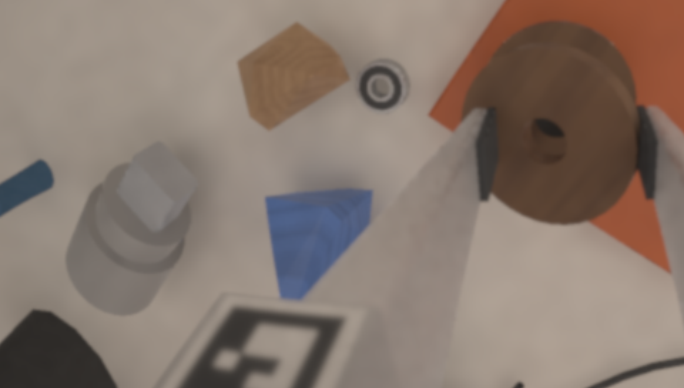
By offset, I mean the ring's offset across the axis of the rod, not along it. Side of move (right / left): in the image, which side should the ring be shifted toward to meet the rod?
Right
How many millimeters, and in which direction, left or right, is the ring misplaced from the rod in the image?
1 mm, left
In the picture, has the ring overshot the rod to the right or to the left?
It has overshot to the left.
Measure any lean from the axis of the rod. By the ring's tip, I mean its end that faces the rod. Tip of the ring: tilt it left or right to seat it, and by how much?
Left by 20.7°
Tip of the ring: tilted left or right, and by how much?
Right by 20.7°
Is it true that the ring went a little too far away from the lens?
Yes
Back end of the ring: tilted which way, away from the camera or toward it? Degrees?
Away from the camera, 5.4°
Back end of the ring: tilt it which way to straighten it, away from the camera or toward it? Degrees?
Toward the camera, 5.4°
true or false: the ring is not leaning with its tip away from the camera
true
